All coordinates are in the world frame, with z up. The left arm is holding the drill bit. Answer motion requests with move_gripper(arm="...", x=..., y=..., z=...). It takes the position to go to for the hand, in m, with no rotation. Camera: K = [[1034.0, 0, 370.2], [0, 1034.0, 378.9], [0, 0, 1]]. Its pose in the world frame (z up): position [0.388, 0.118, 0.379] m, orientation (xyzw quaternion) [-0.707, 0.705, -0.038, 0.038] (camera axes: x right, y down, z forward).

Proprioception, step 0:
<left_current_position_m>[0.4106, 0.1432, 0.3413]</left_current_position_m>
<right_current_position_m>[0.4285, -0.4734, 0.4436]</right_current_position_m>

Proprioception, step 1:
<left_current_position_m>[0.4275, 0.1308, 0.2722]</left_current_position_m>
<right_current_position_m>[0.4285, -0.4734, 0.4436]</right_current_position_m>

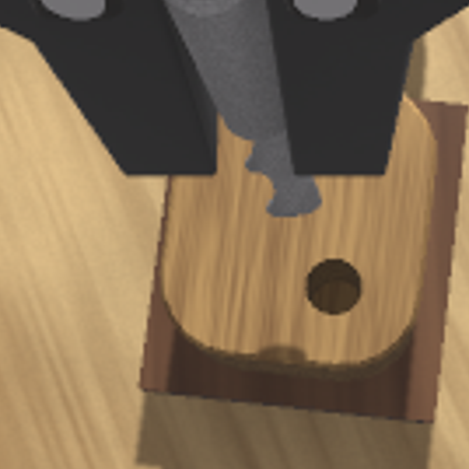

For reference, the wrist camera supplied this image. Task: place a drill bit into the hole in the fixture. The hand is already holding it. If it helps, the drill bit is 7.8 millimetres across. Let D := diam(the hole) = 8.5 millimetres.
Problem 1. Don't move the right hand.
move_gripper(arm="right", x=0.4285, y=-0.4734, z=0.4436)

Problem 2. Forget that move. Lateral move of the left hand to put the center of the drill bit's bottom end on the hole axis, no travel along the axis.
move_gripper(arm="left", x=0.4176, y=0.1255, z=0.2722)
